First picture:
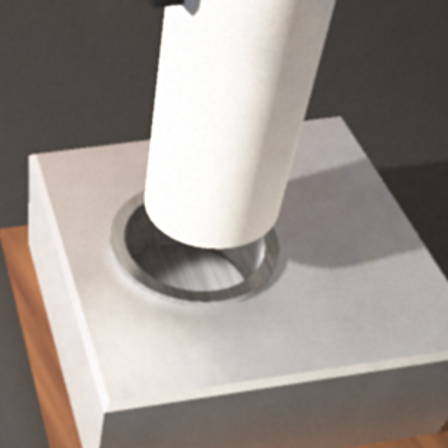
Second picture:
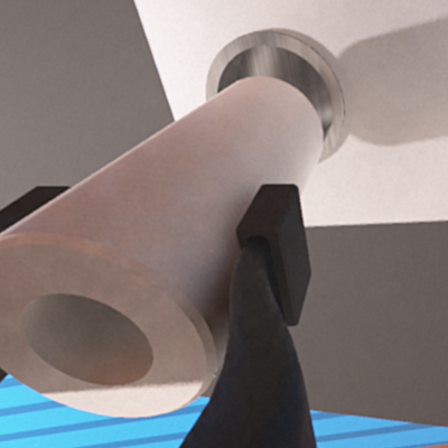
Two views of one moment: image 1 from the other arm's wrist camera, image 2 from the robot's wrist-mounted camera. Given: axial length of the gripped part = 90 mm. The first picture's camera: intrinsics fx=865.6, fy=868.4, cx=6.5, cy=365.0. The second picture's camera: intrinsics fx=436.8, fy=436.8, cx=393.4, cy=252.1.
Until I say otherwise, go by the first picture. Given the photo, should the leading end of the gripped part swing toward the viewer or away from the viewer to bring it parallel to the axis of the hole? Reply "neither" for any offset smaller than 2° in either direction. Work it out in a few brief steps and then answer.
Leading end at (211, 202)
50 mm back along its center line: (245, 19)
If it were straight, that would be at (253, 23)
The difference has a component of 2.4 px away from the viewer
At about 2.64 px/mm, that's 2.4 / 2.64 = 0.9 mm
Its back end leans asin(0.9 / 50) = 1° that way, so its leading end points toward the viewer
Answer: neither
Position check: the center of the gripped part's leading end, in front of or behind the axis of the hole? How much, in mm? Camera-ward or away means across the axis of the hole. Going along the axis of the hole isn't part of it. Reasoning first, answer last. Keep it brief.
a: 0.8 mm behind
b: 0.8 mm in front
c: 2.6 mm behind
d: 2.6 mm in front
The first picture: leading end at (211, 202), hole at (193, 238)
The second picture: leading end at (268, 133), hole at (275, 107)
Let g be the gap along the axis, d the offset away from the first picture's camera, and s the offset to the right in the first picture
s ≈ 2.3 mm
In the first picture it looks 9.8 mm out along the axis: 0.72 g + 0.69 d = 9.8
In the second picture it looks 7.5 mm out along the axis: 0.37 g - 0.87 d - 0.31 s = 7.5
Solving: g = 16.1 mm, d = -2.6 mm
Answer: d
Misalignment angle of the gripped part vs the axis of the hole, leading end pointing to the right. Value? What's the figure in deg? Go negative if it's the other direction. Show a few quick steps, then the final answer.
Leading end at (211, 202)
50 mm back along its center line: (245, 19)
If it were straight, that would be at (253, 23)
The difference has a component of 8.7 px to the left
At about 4.84 px/mm, that's 8.7 / 4.84 = 1.8 mm
Its back end leans asin(1.8 / 50) = 2° that way, so its leading end points to the right
Answer: 2
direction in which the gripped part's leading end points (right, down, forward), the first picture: [0.04, 0.62, 0.78]
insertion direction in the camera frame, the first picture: [0.01, 0.60, 0.80]
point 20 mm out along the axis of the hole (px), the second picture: (260, 127)
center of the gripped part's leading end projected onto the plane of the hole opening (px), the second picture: (280, 117)
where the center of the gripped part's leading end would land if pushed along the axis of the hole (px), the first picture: (200, 247)
